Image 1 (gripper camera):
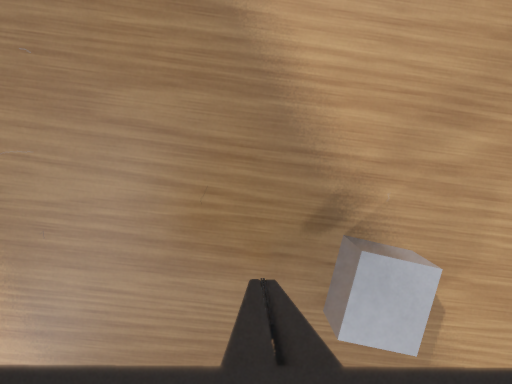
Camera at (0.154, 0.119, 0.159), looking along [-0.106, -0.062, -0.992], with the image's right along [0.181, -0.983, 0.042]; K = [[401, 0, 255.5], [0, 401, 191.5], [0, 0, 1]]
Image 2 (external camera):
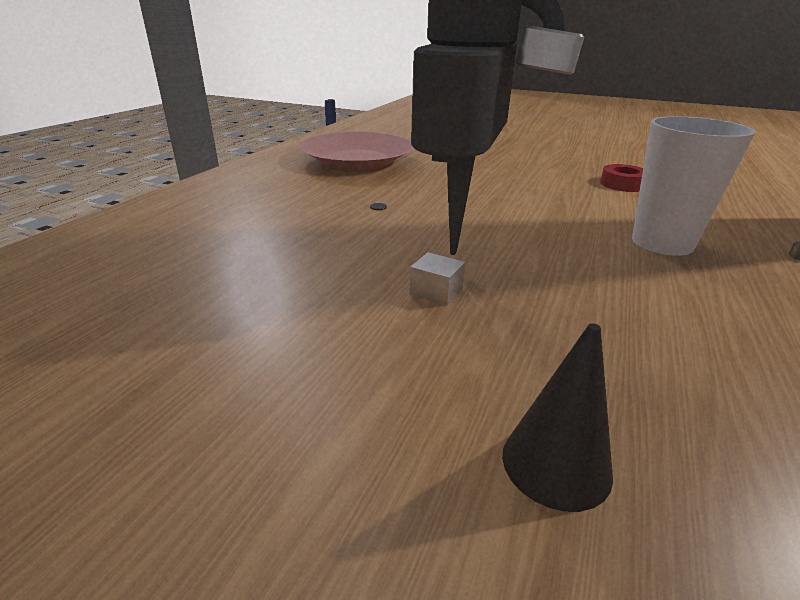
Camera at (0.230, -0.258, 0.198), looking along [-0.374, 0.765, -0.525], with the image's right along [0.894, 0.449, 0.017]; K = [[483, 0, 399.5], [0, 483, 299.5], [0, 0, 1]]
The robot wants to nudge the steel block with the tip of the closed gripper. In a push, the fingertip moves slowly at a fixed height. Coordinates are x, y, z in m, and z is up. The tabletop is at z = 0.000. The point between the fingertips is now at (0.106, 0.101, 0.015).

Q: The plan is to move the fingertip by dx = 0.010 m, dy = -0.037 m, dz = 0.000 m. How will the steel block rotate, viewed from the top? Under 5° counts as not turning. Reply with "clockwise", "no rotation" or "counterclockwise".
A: clockwise
